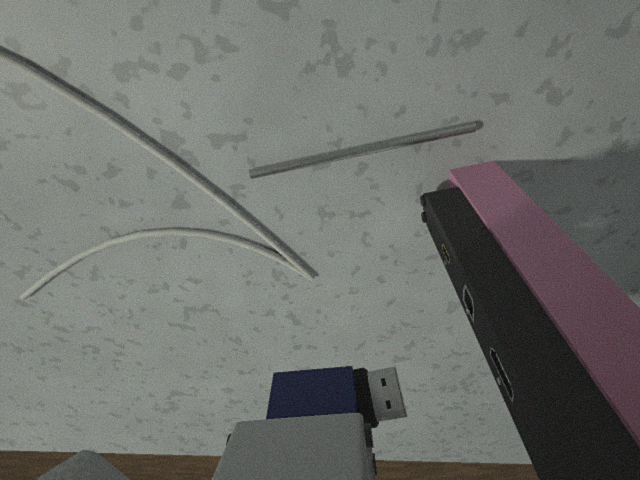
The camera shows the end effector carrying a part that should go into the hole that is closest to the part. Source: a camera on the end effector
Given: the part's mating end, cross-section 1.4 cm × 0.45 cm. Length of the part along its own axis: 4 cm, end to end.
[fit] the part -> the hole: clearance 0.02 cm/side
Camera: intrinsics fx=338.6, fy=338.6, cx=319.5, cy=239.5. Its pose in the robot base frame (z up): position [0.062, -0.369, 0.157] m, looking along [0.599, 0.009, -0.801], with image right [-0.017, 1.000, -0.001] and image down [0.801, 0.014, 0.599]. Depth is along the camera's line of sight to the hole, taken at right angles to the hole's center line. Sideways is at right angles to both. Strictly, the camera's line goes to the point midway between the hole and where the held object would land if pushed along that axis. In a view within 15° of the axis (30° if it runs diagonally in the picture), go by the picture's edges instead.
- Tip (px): x=401, y=390
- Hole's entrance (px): x=501, y=371
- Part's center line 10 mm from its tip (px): x=368, y=396
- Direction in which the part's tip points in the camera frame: [0.94, -0.27, -0.21]
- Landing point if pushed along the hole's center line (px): x=502, y=379

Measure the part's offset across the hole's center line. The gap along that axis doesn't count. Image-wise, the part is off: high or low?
Low

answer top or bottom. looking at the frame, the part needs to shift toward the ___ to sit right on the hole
top

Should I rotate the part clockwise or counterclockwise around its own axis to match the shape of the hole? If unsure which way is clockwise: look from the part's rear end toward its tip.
Counterclockwise

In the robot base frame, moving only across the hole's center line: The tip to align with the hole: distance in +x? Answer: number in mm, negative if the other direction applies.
-2.2

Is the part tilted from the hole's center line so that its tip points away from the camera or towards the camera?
Towards

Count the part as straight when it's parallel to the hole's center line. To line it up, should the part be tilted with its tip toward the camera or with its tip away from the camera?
Tilt it 6° with its tip away from the camera.

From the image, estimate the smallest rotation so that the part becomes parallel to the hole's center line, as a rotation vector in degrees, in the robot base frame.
[0, 0, -7]

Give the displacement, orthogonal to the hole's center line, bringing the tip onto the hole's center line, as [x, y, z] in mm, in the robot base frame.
[-2.2, -0.5, -1.0]
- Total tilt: 7 degrees
